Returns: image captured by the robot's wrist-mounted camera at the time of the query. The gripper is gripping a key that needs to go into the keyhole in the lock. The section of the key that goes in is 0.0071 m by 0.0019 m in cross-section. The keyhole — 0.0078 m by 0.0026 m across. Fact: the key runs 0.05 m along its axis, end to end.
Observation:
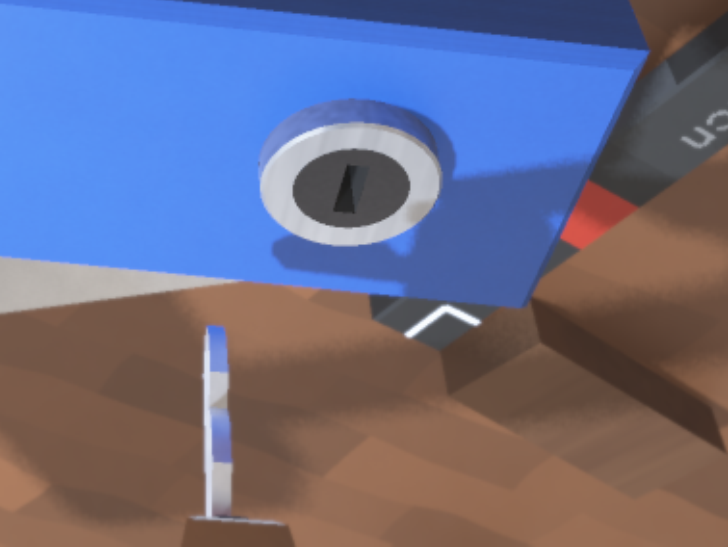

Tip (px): (214, 332)
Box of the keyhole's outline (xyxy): [332, 164, 370, 213]
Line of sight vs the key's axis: 47 deg
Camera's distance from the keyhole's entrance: 14.9 cm
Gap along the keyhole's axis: 11 mm
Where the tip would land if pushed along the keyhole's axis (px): (213, 257)

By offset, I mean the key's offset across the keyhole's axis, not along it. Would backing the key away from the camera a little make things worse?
Yes

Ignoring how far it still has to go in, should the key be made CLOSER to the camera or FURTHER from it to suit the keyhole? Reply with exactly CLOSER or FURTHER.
CLOSER

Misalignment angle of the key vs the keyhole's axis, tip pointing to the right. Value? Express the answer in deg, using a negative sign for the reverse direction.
-1

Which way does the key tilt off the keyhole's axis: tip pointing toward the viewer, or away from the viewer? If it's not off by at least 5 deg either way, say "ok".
Away

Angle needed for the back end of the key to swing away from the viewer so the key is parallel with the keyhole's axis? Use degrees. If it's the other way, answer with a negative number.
7
